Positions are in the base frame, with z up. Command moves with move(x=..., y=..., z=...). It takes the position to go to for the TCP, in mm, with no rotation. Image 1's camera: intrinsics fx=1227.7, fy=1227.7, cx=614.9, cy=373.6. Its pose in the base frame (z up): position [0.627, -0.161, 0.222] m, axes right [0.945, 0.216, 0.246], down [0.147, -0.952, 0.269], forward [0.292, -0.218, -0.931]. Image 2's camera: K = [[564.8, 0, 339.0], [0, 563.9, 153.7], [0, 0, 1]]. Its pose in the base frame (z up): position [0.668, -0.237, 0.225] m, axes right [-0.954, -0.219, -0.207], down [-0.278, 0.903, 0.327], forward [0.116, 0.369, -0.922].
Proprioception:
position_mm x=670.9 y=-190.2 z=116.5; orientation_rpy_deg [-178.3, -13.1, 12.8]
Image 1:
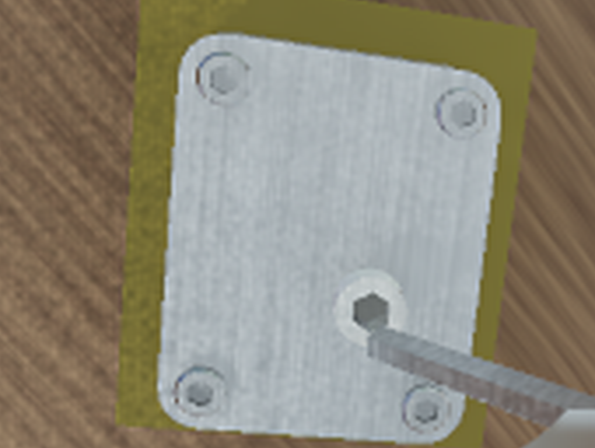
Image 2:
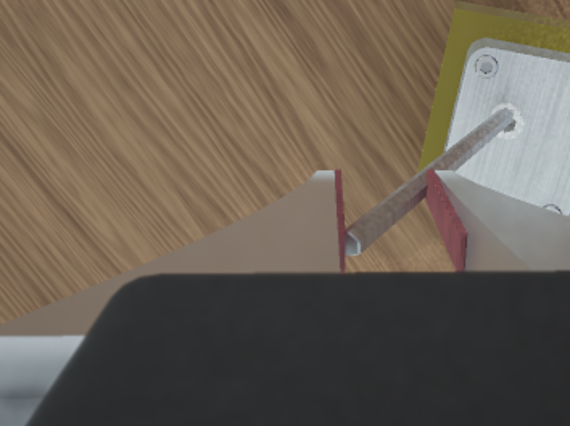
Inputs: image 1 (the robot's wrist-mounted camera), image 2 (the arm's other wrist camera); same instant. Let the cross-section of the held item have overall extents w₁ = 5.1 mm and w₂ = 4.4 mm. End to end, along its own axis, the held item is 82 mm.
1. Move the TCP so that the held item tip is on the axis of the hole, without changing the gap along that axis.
move(x=669.3, y=-187.0, z=116.5)
